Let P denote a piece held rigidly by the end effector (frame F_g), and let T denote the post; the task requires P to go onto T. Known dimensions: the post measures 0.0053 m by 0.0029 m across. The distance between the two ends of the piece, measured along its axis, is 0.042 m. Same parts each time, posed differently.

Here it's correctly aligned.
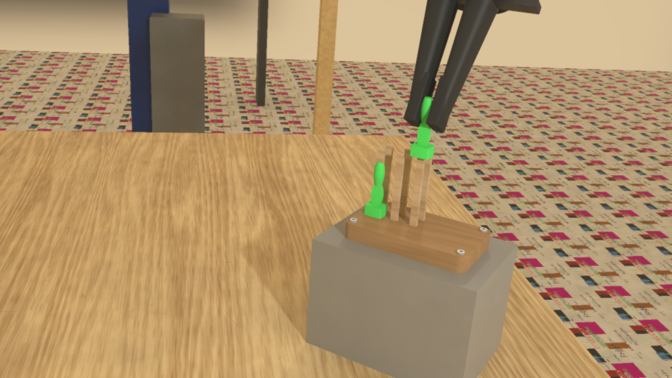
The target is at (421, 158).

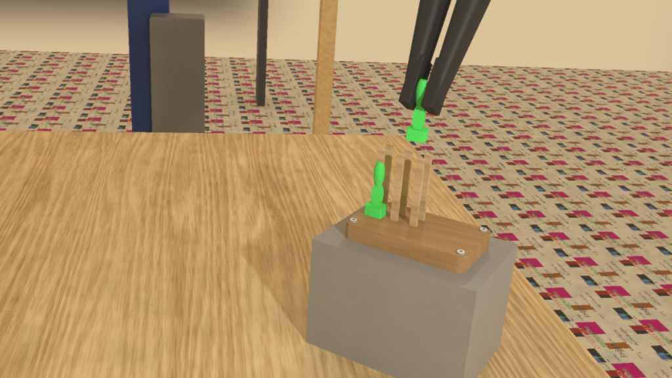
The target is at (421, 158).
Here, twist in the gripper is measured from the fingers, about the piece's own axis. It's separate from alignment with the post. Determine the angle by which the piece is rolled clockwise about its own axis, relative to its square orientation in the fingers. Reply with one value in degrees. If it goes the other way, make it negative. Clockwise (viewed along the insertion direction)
-12
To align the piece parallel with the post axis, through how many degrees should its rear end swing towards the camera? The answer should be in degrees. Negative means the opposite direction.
0
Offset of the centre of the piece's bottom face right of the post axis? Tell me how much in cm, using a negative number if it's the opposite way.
-0.47
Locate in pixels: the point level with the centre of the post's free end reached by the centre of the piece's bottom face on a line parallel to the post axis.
(414, 157)
